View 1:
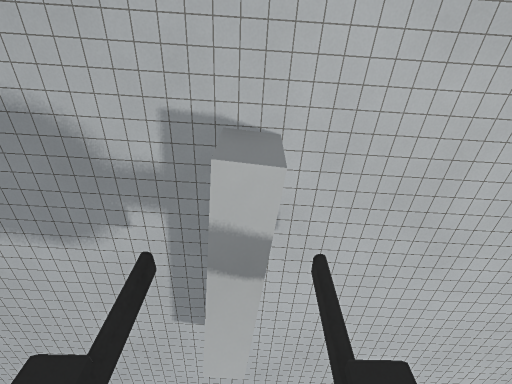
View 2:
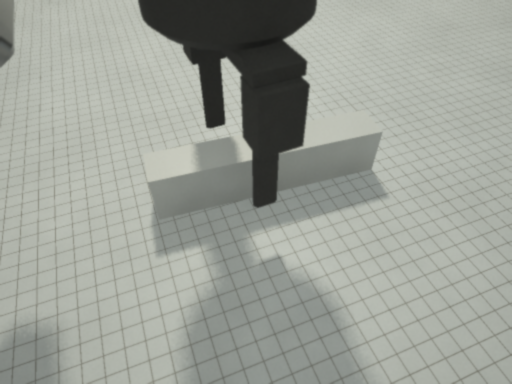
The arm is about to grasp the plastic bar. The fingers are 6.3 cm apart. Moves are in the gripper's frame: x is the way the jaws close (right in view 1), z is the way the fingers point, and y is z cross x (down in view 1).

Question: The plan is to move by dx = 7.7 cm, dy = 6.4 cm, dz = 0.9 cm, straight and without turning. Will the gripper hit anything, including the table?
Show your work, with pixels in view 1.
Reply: Path of the gripper's tip: (233, 262) to (378, 335)
Height above the table: 2.2 cm to 1.4 cm
After 2.7 cm, a finger hits the plastic bar at (210, 292).
Answer: Yes.
